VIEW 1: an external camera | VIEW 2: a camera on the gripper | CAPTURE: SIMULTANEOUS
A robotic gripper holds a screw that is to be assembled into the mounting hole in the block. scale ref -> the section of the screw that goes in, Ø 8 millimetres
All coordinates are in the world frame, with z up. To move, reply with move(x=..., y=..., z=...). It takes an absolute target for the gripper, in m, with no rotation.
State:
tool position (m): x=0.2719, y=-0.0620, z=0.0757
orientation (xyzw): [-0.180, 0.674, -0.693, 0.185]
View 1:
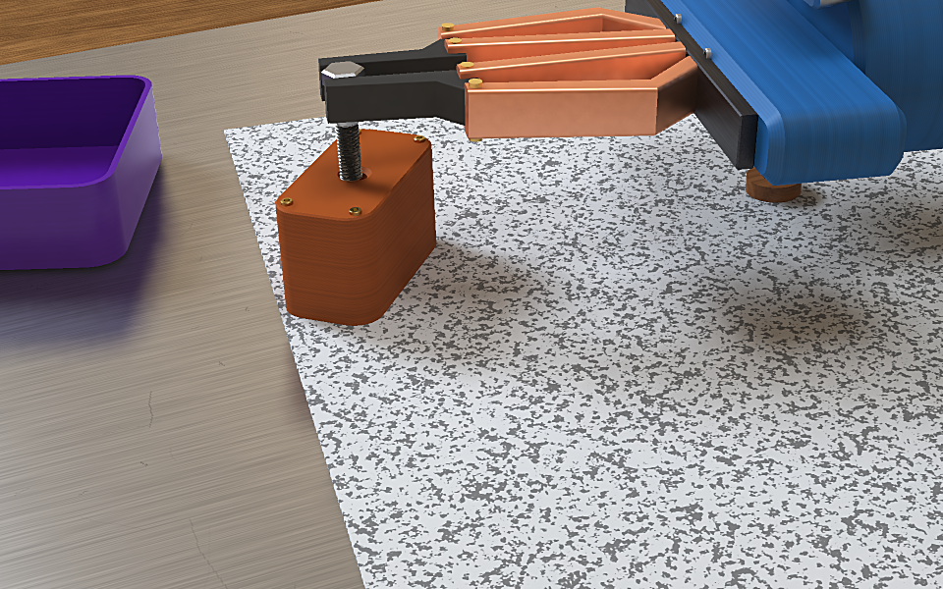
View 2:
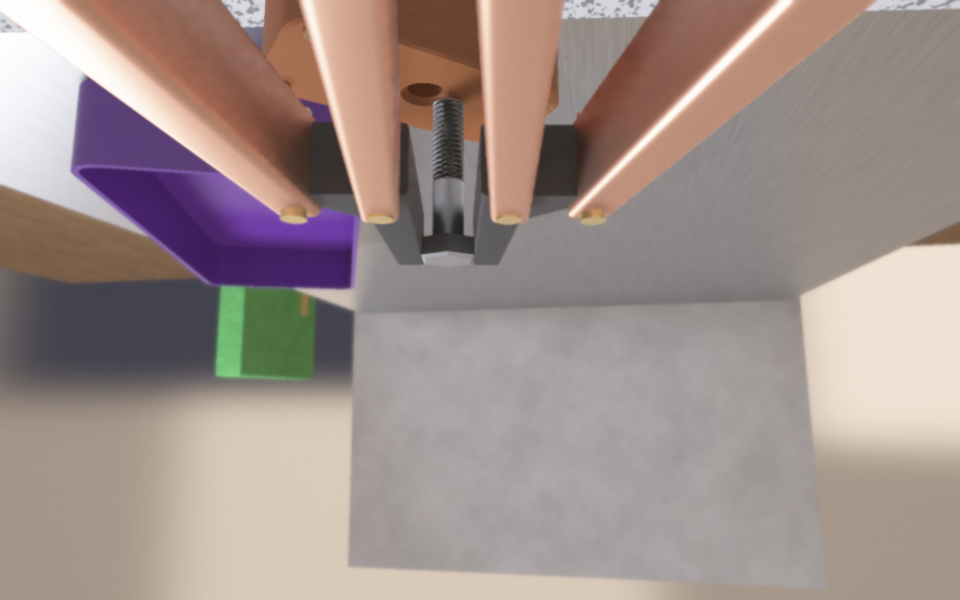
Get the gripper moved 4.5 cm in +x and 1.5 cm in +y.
move(x=0.3169, y=-0.0470, z=0.0757)
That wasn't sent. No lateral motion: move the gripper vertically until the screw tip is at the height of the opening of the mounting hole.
move(x=0.2719, y=-0.0620, z=0.0743)
